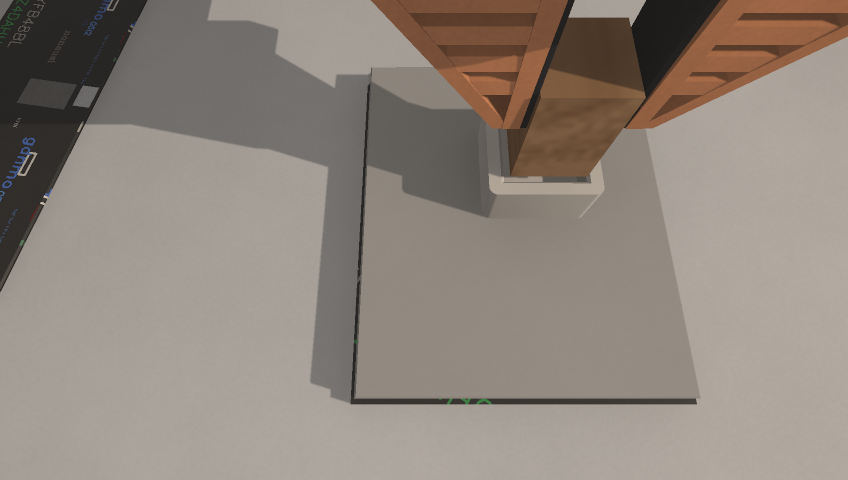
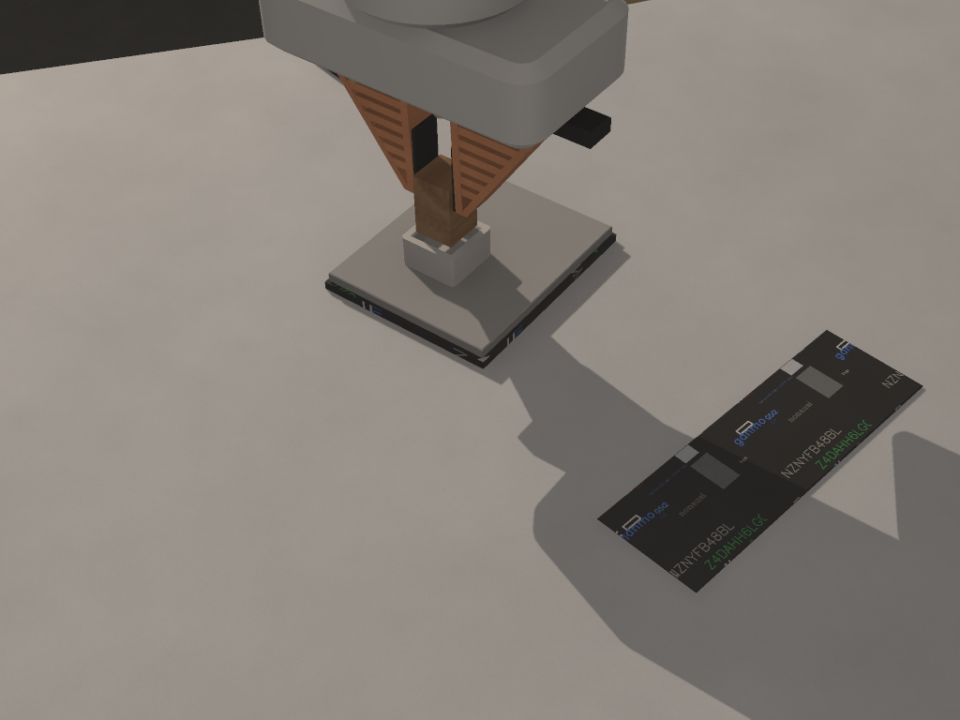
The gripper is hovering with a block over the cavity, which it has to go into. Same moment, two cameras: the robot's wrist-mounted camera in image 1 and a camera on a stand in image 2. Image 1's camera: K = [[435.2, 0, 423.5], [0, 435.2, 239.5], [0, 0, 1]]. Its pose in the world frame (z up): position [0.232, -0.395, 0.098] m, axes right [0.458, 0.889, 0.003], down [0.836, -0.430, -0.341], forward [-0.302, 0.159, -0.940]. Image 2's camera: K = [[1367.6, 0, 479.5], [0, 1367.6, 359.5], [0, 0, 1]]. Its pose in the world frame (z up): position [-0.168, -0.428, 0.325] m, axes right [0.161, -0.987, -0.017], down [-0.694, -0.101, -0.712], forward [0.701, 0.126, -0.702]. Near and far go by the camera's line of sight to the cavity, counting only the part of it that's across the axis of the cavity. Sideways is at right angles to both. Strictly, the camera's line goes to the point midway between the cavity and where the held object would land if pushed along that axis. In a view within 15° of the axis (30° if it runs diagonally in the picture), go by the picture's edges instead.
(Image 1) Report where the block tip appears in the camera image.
(545, 143)

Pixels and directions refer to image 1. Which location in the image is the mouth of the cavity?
(542, 144)

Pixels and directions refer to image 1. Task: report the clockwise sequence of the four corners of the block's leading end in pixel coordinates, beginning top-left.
(505, 111), (578, 111), (587, 176), (510, 176)

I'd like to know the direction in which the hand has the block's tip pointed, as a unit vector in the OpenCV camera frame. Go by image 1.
[0.00, 0.34, 0.94]

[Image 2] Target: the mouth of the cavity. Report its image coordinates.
(446, 232)

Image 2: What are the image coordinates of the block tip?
(446, 228)

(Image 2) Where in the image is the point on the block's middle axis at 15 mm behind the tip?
(445, 194)

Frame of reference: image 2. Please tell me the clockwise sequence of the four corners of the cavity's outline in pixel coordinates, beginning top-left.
(412, 235), (442, 211), (479, 228), (450, 253)

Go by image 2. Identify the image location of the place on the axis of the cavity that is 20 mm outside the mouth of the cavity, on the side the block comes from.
(444, 186)

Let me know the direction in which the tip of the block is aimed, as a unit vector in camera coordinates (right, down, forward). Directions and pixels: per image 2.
[0.01, 0.71, 0.70]

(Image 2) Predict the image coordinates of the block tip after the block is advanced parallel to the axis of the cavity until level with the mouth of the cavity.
(446, 231)

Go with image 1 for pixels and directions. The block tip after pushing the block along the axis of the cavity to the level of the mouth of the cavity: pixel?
(543, 146)

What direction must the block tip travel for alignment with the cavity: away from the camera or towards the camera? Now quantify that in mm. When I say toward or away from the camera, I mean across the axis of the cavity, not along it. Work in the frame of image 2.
0.5 mm towards

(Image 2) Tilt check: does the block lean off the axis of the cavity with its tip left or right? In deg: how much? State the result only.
0°

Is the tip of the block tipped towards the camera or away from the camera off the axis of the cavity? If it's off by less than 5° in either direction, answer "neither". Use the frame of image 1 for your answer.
neither
